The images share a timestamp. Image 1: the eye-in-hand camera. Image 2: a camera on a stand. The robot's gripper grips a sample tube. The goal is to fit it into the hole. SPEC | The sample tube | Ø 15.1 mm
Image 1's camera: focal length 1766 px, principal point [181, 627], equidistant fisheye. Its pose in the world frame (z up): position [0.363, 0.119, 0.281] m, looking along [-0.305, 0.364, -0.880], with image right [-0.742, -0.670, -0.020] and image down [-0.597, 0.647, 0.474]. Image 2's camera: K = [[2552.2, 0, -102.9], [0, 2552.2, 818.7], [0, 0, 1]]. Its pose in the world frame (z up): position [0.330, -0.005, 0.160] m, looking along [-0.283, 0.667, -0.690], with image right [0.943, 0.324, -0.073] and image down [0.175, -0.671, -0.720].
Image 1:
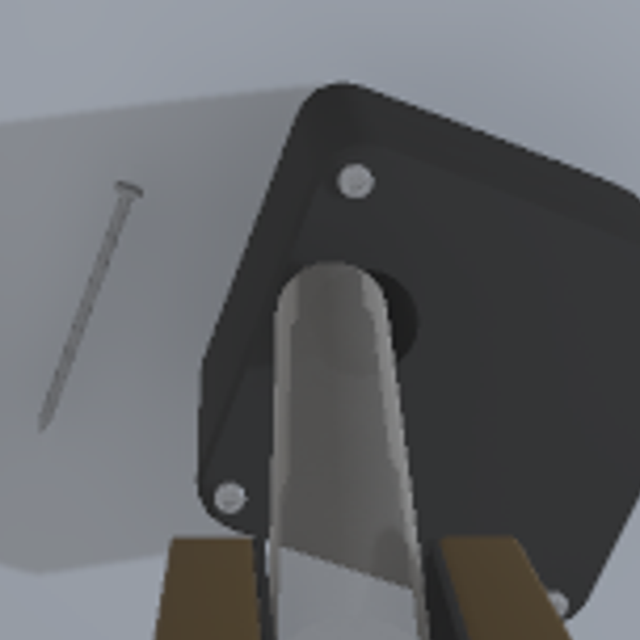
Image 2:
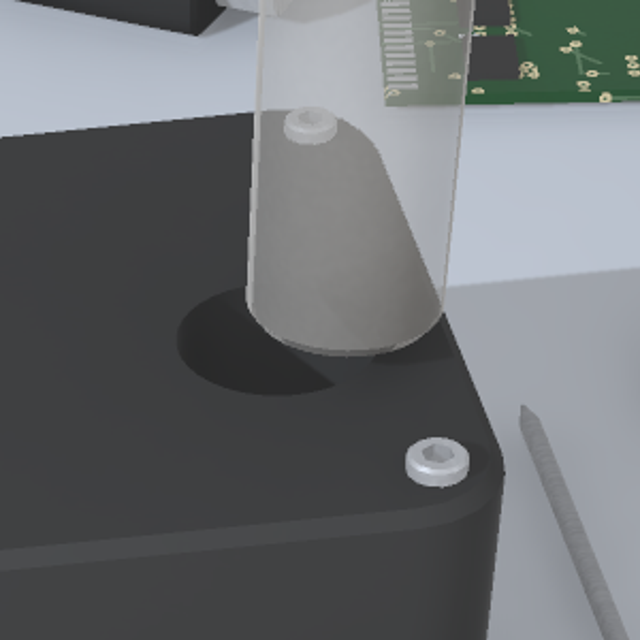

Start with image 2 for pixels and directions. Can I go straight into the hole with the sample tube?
Not yet. Swing the sample tube's tail end 3° towards the camera, pivoting on its tip. Shift the sample tube 5.1 mm left. Then slide it straight in.
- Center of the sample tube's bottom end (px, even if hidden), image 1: [331, 312]
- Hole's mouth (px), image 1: [362, 323]
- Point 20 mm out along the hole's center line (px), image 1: [374, 372]
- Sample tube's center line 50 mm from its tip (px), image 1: [339, 464]
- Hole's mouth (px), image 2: [276, 338]
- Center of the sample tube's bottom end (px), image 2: [344, 310]
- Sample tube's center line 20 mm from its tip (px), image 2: [361, 66]
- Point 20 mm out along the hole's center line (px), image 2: [284, 104]
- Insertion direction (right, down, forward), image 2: [0.07, 0.72, 0.69]
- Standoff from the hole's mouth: 2.3 mm
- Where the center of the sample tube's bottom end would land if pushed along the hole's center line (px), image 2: [342, 336]
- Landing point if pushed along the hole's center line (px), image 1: [330, 306]
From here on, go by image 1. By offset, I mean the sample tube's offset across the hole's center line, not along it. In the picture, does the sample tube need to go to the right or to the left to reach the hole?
It needs to go to the right.
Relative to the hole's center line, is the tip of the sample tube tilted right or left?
Right
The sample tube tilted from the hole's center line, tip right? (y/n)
Yes
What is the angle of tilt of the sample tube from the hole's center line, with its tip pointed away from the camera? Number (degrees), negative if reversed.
-1
